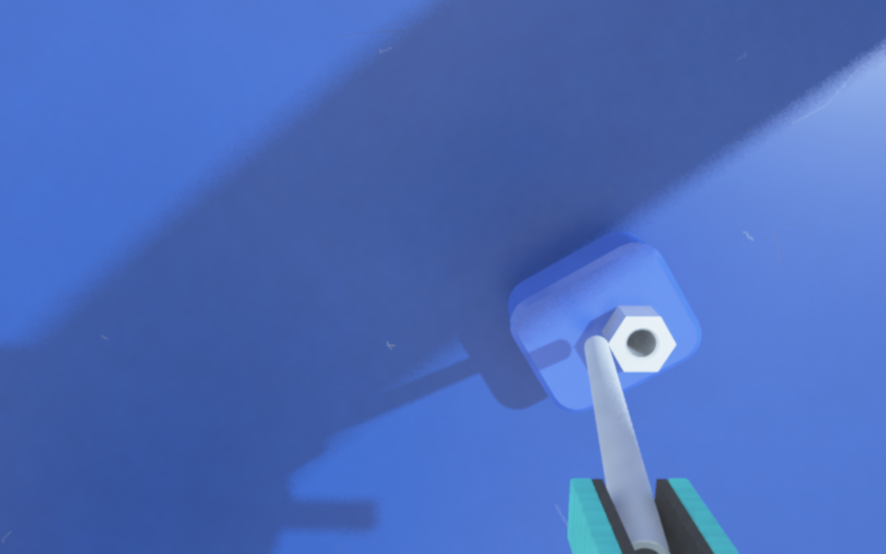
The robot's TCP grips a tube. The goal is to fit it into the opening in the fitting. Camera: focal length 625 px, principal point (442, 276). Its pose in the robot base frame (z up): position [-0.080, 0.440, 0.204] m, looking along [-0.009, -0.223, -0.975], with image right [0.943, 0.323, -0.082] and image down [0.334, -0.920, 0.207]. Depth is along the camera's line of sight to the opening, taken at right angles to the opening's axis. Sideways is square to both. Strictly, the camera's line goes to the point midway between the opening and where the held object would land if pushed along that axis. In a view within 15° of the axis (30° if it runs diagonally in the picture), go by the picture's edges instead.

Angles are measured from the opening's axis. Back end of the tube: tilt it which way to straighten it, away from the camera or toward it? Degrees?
Away from the camera, 4°
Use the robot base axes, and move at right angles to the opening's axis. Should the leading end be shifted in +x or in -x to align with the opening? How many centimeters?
+x, 1.13 cm
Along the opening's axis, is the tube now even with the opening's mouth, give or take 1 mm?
Yes
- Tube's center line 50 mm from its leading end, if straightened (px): (636, 428)
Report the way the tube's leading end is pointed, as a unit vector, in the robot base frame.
[0.10, 0.00, -1.00]
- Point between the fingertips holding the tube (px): (626, 507)
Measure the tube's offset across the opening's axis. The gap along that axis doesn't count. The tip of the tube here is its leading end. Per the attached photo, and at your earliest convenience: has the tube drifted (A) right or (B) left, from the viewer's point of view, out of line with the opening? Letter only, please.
B
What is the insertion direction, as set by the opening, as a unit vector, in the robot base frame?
[0.00, 0.00, -1.00]
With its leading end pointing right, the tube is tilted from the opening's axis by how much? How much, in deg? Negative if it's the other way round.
3
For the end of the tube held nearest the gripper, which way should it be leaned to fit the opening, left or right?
right
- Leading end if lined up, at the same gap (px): (642, 344)
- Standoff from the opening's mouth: 0.05 cm
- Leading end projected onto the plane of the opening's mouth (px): (596, 346)
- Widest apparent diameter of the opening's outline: 30 px
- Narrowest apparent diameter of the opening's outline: 28 px
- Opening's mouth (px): (642, 344)
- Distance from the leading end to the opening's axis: 1.23 cm
